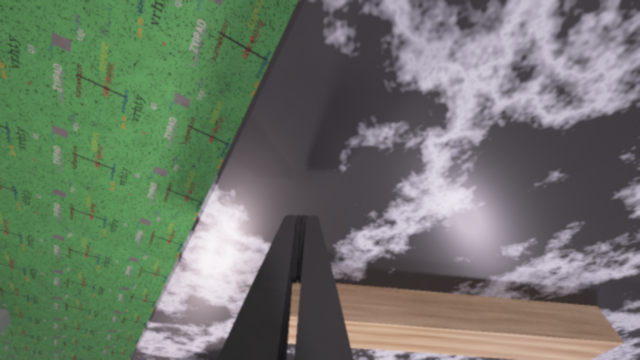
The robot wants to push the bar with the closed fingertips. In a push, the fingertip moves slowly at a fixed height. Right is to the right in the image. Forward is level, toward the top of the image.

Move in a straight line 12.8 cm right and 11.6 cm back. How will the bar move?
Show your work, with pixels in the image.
The push goes from [301, 218] to [483, 328].
In the image, it goes mostly right.
The center of mass is at [436, 323].
The push's line passes above the center of mass.
Pushing right, above the center of mass, turns it clockwise.
Answer: It slides, and turns clockwise by about 5° (seen from above).
